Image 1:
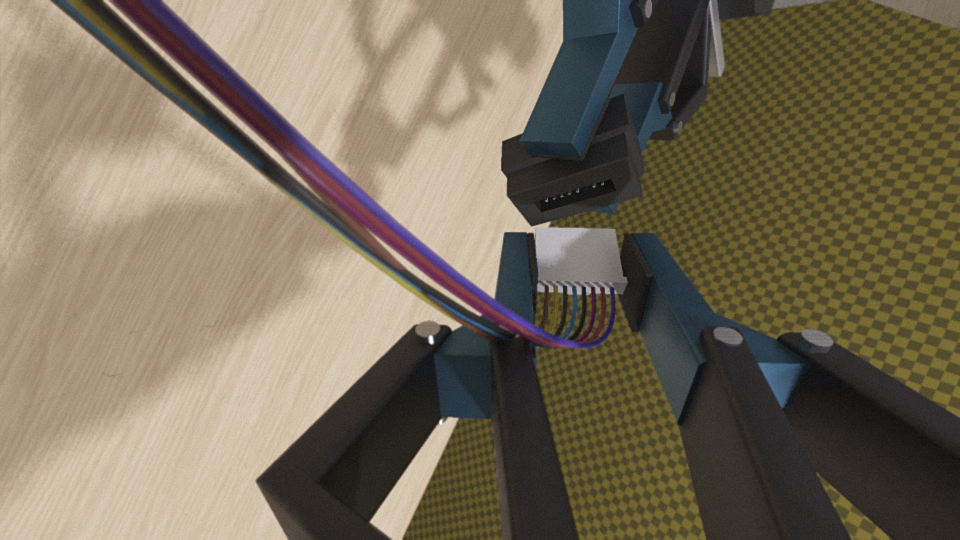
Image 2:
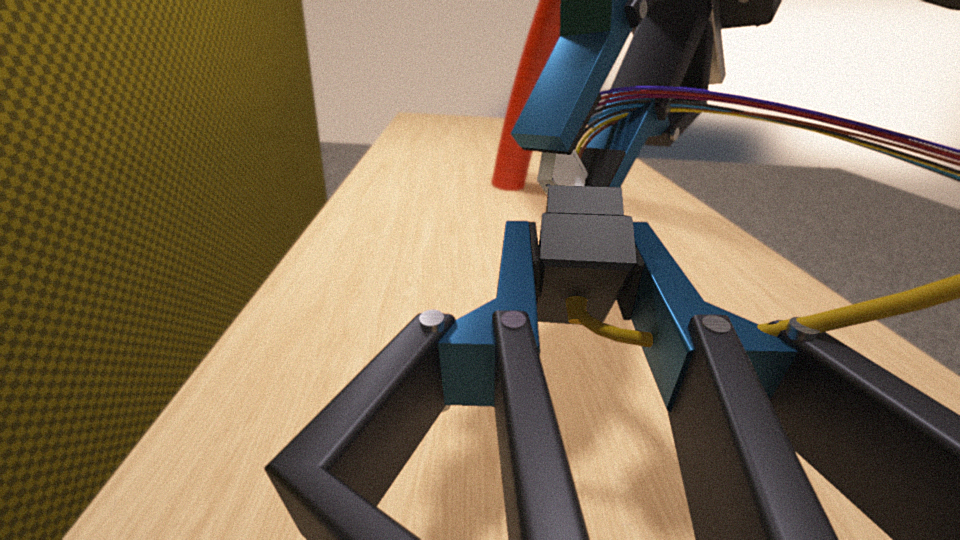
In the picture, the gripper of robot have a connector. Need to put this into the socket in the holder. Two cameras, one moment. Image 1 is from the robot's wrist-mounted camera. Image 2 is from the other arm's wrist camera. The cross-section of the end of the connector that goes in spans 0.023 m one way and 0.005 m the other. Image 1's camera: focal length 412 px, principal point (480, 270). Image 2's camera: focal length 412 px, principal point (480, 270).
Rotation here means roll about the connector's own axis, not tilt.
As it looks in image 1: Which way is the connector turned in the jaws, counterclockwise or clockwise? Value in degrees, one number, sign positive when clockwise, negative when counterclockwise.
0
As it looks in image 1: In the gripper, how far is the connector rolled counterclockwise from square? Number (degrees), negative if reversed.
0
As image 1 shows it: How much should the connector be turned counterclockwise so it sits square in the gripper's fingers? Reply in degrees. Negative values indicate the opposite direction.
0
